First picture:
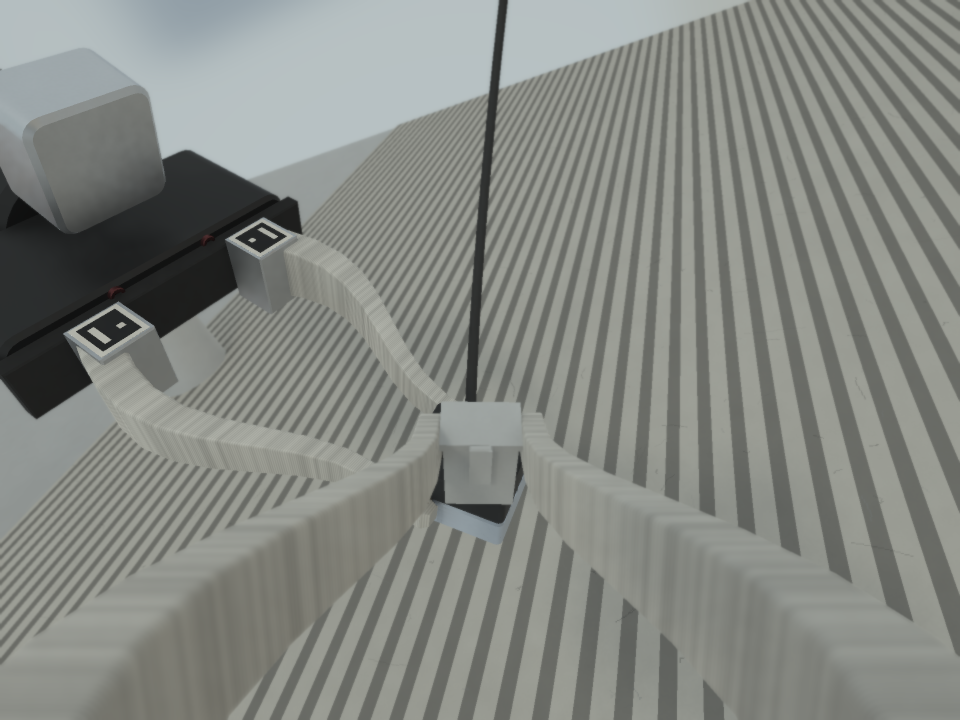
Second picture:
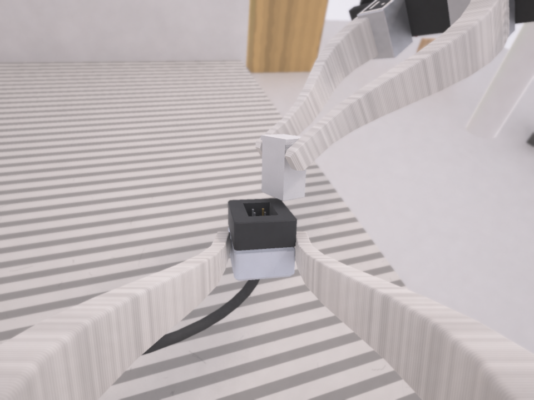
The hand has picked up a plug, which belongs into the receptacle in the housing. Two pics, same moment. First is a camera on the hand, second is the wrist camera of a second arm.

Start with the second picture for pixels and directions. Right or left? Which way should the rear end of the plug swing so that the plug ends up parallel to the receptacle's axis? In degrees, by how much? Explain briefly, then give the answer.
Tip at (282, 194)
20 mm back along its center line: (284, 146)
If it were straight, that would be at (284, 146)
The difference has a component of 0.0 px left
At about 2.5 px/mm, that's 0.0 / 2.5 = 0.0 mm
Its rear end leans asin(0.0 / 20) = 0° that way
Final answer: 0 degrees
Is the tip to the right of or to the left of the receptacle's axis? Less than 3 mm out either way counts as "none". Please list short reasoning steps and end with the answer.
Tip at (282, 194), receptacle at (259, 208)
Gap along the axis ≈ 3.4 mm
Pushed straight in, it lands at (282, 202)
Its miss has a component of 22.1 px right
Scale that way ≈ 2.45 px/mm
Offset = 22.1 / 2.45 = 9.0 mm
Final answer: Right
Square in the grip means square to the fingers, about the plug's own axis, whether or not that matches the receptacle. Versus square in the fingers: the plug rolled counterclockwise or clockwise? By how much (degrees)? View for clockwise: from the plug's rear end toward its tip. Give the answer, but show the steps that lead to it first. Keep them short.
Across its tip, its midline runs from (271, 196) to (292, 193)
Square in the fingers, that would run from (271, 196) to (292, 193)
So it's rolled about 0°
Final answer: 0 degrees
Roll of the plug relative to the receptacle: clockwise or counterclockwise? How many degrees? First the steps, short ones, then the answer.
Across its tip, its midline runs from (271, 196) to (292, 193)
Matched to the receptacle, that would run from (269, 195) to (295, 194)
So it's rolled about 22° counterclockwise
Final answer: Counterclockwise, 22 degrees
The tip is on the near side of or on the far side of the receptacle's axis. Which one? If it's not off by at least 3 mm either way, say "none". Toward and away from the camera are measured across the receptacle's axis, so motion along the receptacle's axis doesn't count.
Far side
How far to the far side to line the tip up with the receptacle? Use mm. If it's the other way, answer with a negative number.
-9.1
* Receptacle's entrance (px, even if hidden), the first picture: (469, 448)
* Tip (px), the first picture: (478, 484)
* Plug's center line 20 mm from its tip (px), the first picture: (480, 434)
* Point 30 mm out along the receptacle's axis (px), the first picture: (470, 370)
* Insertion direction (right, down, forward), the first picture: [-0.01, 0.69, 0.72]
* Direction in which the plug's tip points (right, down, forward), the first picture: [-0.01, 0.69, 0.72]
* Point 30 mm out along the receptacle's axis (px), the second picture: (261, 131)
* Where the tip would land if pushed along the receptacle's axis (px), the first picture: (478, 491)
